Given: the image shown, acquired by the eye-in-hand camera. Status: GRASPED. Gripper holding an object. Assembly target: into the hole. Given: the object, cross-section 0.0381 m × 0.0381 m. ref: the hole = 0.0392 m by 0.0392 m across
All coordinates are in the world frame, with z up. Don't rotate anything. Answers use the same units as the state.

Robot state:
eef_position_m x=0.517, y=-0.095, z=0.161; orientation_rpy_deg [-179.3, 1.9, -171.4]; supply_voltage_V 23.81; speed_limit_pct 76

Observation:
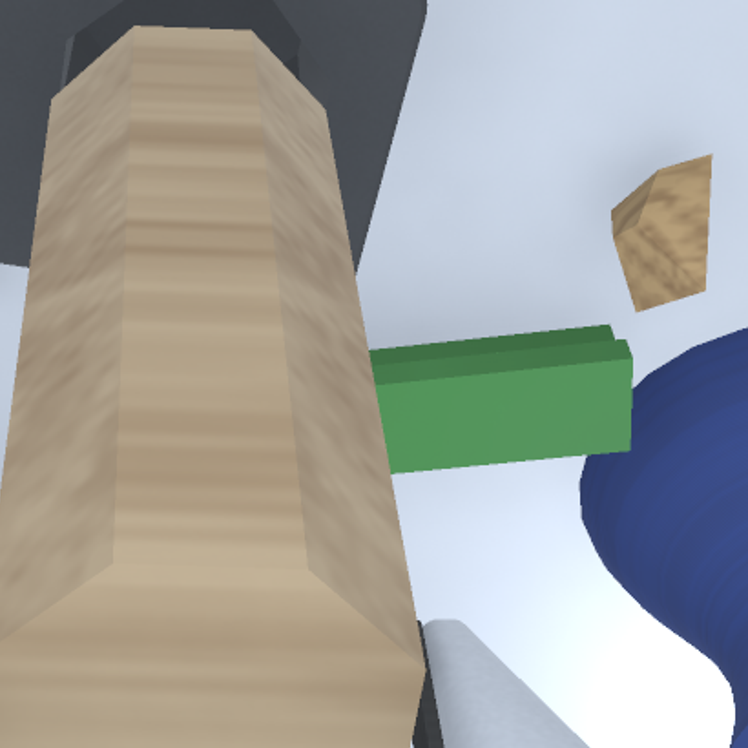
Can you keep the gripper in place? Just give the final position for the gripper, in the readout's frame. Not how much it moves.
x=0.517, y=-0.095, z=0.161
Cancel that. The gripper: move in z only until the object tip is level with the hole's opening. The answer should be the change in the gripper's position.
x=0.000, y=0.000, z=-0.013
